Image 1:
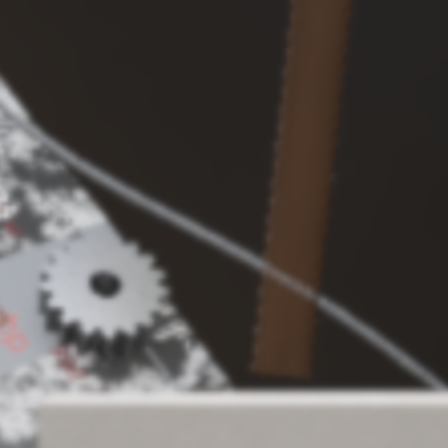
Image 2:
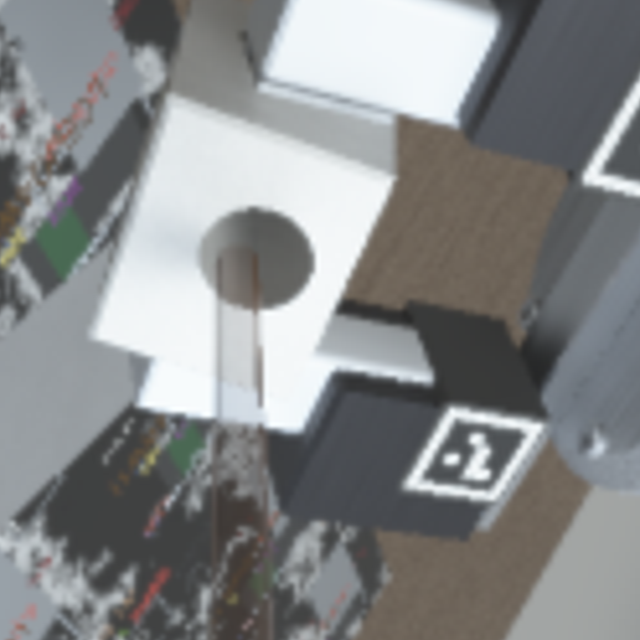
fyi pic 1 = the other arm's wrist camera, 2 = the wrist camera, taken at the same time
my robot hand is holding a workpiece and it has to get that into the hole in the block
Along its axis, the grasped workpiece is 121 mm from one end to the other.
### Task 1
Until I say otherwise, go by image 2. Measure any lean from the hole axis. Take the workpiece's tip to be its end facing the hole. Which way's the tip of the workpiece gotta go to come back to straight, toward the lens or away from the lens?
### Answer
Toward
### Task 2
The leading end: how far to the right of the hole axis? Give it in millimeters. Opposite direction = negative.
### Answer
-2
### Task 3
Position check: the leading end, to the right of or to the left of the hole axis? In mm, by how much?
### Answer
left, 2 mm
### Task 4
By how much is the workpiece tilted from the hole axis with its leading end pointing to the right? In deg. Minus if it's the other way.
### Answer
-4
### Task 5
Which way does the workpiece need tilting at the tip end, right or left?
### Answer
Right
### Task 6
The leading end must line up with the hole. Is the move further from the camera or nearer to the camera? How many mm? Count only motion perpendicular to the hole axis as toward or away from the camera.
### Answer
0 mm
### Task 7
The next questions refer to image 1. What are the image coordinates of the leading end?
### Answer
[280, 374]
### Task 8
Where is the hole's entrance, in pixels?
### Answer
[283, 395]
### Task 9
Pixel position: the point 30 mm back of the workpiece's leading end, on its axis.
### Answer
[320, 16]
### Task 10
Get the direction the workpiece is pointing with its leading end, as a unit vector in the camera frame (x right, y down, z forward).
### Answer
[-0.11, 0.99, 0.05]
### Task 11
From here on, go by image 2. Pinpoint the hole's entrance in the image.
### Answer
[256, 260]
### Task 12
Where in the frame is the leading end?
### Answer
[237, 264]
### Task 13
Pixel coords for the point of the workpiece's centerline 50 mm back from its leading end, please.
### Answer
[240, 526]
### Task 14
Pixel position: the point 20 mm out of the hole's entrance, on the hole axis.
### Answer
[244, 360]
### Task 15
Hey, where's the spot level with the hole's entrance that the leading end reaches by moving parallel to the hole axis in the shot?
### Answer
[238, 255]
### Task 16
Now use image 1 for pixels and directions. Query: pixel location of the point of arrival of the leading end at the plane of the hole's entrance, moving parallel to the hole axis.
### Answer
[280, 396]
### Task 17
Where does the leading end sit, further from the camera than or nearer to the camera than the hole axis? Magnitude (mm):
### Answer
further, 2 mm
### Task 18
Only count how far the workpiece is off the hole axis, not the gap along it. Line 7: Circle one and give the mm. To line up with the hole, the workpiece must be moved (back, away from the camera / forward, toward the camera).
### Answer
Forward, toward the camera, 2 mm
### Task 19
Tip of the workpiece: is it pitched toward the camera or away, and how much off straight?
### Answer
Away, 3°
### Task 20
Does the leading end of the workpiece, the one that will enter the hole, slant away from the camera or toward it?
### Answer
away
